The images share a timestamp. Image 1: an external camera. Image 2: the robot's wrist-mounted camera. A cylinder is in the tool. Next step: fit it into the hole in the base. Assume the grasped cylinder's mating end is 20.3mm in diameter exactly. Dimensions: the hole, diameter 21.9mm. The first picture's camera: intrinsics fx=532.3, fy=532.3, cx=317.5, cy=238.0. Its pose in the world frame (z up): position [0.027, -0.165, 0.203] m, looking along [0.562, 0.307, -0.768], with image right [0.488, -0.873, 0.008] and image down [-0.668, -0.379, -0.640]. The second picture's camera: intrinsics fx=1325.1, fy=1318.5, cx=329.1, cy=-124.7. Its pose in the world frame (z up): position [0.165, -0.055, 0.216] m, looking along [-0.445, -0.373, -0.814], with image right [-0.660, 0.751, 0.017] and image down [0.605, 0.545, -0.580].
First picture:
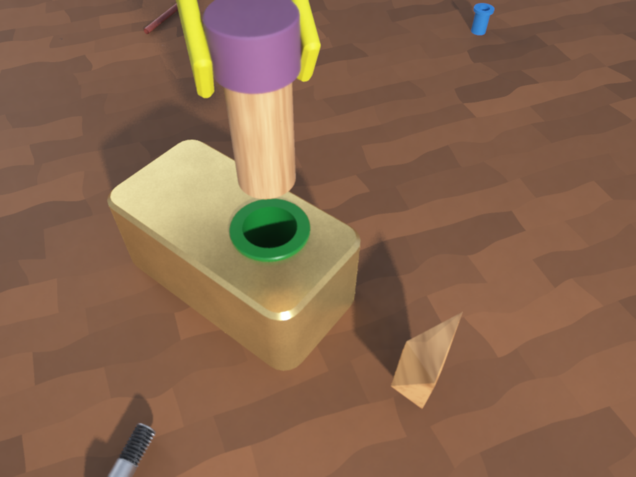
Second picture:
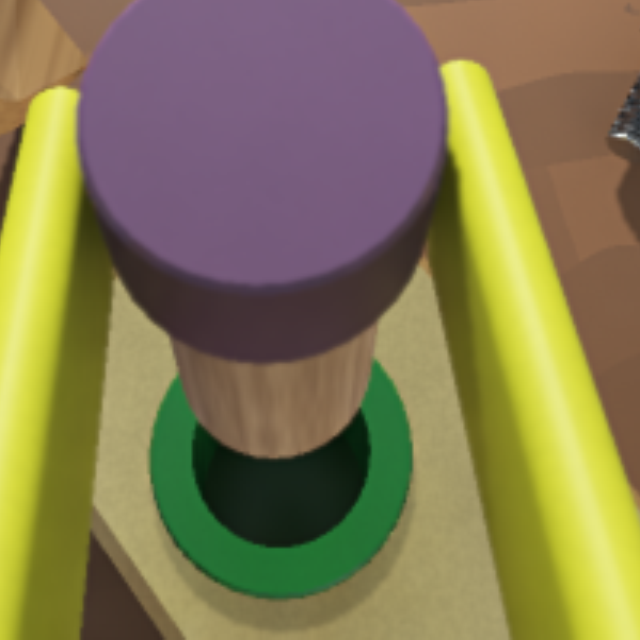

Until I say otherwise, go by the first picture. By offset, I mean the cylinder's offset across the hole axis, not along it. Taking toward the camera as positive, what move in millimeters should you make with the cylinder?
-3 mm
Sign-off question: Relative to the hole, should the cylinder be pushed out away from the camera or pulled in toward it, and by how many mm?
Out away from the camera, 3 mm
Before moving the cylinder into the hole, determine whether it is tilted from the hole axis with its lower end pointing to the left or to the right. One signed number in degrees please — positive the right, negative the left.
0
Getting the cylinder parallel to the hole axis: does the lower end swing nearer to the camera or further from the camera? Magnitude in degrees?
0°
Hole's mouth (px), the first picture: (269, 226)
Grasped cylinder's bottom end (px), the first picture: (266, 178)
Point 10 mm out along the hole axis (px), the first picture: (268, 209)
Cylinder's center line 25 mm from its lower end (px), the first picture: (261, 120)
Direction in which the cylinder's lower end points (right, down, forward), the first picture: [-0.01, 0.64, 0.77]
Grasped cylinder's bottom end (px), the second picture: (275, 355)
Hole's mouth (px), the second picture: (281, 449)
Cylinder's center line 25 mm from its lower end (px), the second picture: (271, 277)
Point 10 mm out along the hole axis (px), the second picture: (280, 429)
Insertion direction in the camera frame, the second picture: [-0.02, 0.58, 0.81]
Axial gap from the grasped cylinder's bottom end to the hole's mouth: 2.9 cm
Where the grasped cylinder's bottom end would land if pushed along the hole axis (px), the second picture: (279, 423)
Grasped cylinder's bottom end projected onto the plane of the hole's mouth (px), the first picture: (271, 232)
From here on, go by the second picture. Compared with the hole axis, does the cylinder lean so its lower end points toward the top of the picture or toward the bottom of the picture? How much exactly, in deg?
0°
